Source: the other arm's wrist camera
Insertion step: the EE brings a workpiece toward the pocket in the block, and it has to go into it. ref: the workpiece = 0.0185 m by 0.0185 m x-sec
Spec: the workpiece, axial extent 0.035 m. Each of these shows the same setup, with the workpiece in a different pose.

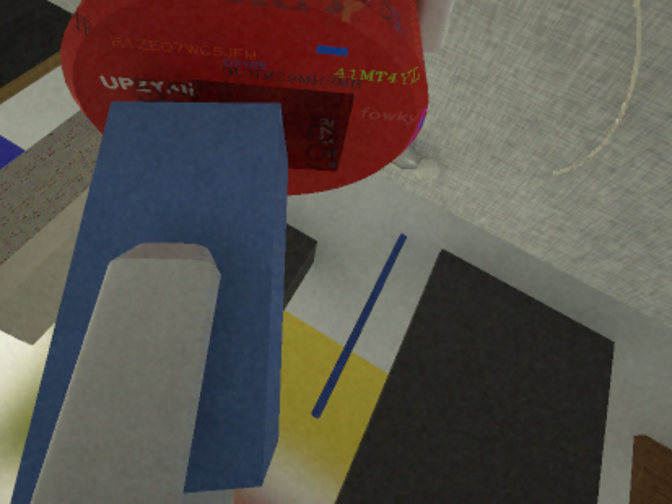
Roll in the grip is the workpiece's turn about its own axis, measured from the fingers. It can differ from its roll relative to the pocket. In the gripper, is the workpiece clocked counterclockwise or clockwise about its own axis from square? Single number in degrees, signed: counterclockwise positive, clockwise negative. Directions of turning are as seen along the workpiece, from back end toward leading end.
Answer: 0

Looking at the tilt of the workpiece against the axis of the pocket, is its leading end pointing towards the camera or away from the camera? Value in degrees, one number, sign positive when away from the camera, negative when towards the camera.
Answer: -8

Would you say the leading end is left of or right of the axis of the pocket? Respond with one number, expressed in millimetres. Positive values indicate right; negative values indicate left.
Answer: -7.8

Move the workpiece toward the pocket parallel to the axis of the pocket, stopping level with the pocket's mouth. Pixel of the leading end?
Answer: (216, 124)

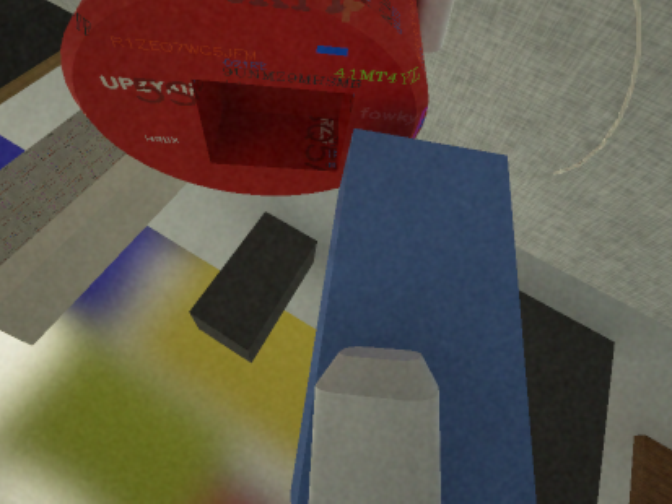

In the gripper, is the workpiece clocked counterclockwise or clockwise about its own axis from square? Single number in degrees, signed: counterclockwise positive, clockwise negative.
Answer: -21

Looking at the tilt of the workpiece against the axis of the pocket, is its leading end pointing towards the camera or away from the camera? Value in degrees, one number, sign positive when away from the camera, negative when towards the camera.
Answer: -2

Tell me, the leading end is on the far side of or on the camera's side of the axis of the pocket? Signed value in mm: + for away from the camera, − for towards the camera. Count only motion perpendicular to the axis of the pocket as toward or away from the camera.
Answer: +1.2

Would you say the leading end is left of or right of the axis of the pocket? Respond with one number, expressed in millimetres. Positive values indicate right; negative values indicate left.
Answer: +18.9

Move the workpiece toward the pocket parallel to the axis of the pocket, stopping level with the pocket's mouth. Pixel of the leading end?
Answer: (409, 138)

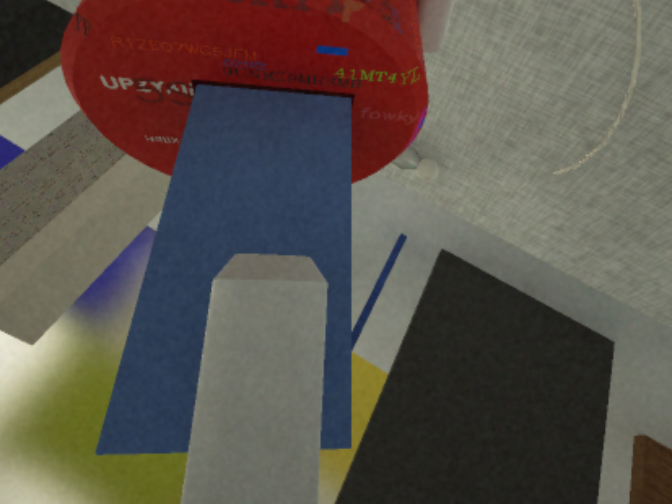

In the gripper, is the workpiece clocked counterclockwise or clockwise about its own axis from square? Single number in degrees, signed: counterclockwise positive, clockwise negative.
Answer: +6

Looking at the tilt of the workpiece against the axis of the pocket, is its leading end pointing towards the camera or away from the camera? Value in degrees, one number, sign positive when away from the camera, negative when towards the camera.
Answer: 0

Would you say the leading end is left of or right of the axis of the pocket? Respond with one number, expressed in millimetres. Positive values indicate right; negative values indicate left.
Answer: +0.1

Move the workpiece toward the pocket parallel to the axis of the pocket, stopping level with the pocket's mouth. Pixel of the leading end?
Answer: (276, 132)

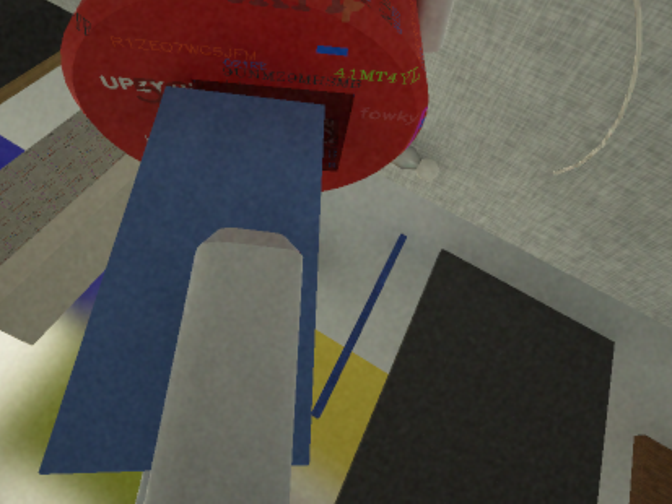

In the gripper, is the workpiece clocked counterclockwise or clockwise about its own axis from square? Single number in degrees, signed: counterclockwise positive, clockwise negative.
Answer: +10

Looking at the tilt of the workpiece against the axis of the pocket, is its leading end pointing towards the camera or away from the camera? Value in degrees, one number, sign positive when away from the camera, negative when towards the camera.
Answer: 0

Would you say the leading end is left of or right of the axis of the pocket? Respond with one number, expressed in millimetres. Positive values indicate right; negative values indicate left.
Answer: -3.6

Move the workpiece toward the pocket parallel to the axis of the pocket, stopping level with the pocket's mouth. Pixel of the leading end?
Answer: (248, 130)

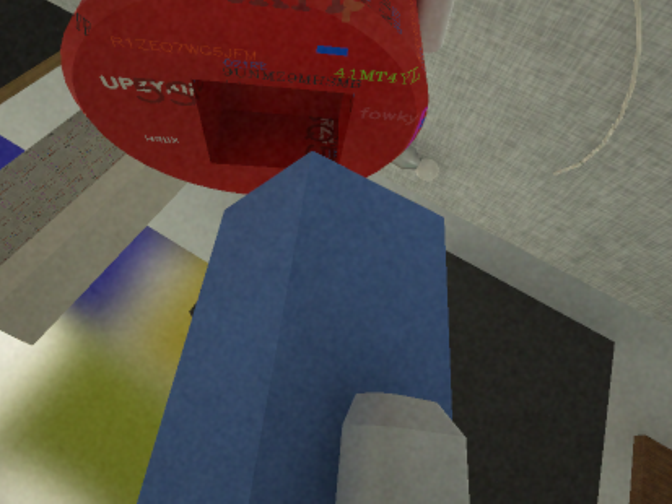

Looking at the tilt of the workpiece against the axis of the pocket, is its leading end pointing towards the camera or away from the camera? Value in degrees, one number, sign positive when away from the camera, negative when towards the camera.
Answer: +1

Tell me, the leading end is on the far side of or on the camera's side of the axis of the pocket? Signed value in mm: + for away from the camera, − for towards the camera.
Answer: -3.3

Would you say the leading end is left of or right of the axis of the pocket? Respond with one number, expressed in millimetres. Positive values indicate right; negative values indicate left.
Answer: +7.9

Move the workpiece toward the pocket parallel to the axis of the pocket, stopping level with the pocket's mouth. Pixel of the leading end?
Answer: (333, 122)

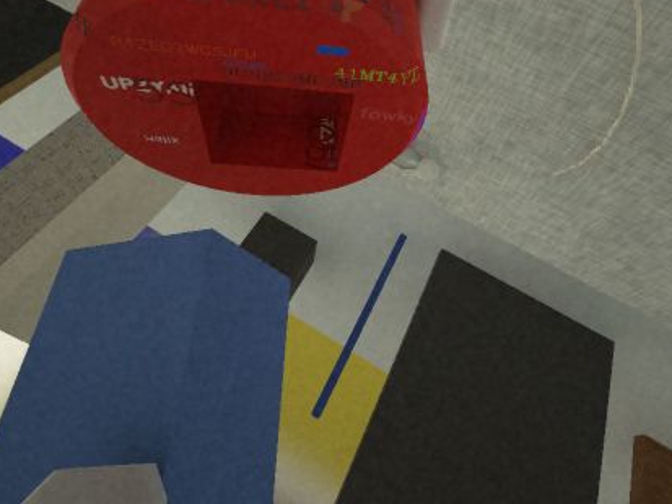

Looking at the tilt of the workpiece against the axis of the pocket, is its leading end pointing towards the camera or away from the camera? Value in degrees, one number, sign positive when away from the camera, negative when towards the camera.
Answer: 0

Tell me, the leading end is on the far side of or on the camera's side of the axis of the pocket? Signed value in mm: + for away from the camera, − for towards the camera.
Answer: +6.3

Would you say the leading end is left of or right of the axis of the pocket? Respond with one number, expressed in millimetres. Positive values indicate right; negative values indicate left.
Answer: -7.8

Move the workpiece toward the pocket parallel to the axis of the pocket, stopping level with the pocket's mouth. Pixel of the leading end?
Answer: (215, 147)

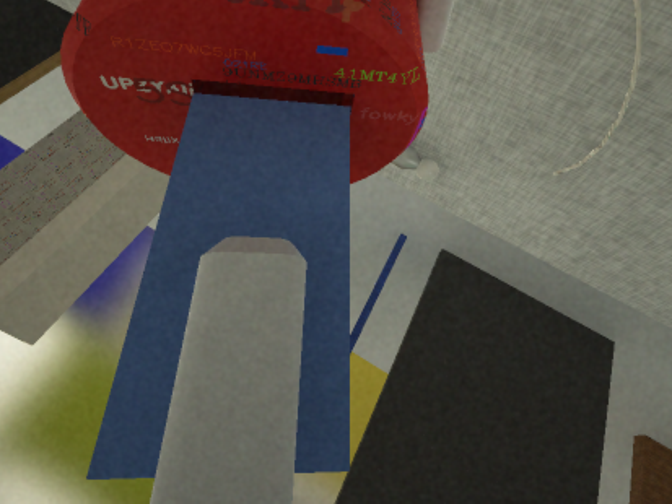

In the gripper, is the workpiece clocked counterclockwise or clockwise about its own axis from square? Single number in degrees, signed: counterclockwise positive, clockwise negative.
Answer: 0

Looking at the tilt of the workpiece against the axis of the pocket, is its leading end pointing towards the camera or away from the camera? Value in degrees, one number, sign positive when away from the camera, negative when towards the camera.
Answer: 0

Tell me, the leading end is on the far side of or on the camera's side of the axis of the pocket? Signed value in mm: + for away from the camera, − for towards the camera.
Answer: 0.0

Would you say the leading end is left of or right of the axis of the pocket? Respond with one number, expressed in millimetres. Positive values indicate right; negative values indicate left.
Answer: 0.0

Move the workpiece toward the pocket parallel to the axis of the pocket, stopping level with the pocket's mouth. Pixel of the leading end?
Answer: (275, 132)

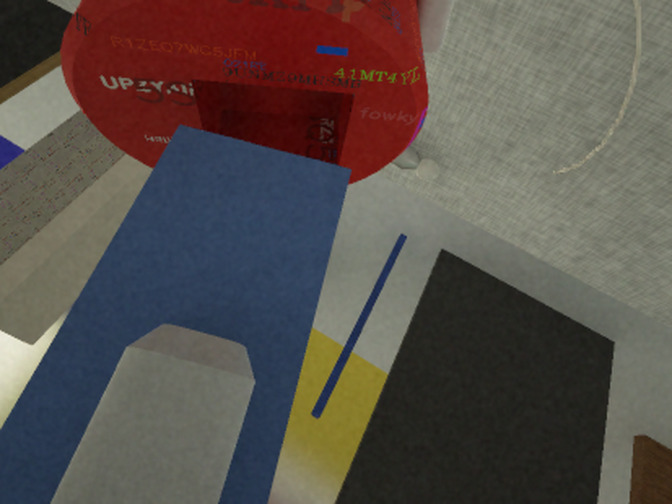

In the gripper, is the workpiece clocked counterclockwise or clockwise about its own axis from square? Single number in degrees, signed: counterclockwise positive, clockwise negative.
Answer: +6

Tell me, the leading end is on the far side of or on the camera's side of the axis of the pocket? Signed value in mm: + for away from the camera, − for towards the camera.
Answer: -2.4

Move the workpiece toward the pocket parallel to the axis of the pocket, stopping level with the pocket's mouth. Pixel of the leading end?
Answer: (275, 122)
